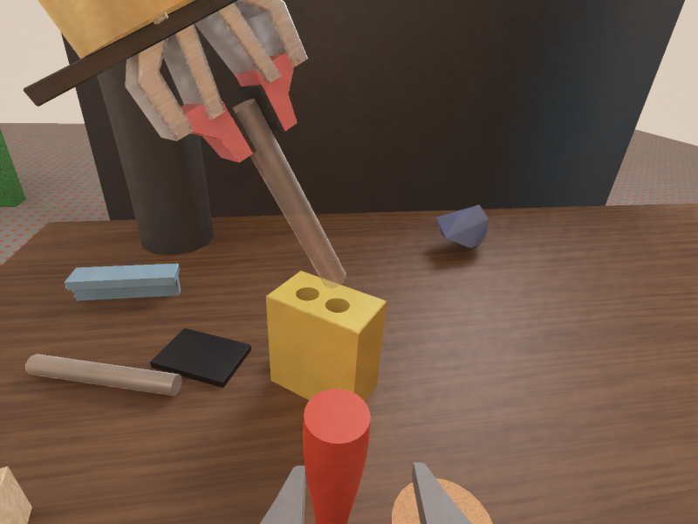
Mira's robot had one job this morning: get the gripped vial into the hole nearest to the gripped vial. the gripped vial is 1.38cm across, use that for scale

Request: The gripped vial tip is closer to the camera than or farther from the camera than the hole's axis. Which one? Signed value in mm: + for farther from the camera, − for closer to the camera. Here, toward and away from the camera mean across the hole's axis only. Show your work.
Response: Lower end at (335, 279), hole at (337, 305)
Gap along the axis ≈ 18.1 mm
Pushed straight in, it lands at (334, 305)
Its miss has a component of 0.8 px closer to the camera
Scale that way ≈ 0.99 px/mm
Offset = 0.8 / 0.99 = 0.8 mm
Answer: -0.8
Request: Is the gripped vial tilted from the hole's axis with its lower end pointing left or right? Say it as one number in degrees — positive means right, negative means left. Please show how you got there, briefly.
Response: Lower end at (335, 279)
50 mm back along its center line: (296, 209)
If it were straight, that would be at (339, 196)
The difference has a component of 41.1 px left
At about 1.99 px/mm, that's 41.1 / 1.99 = 20.7 mm
Its rear end leans asin(20.7 / 50) = 24° that way, so its lower end points right
Answer: 24
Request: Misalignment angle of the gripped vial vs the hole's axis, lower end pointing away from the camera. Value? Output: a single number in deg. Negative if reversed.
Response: 9
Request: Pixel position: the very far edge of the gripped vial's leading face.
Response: (335, 273)
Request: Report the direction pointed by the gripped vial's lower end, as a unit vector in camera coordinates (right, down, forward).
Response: [0.39, 0.73, 0.57]
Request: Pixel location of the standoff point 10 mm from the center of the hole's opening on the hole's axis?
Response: (338, 291)
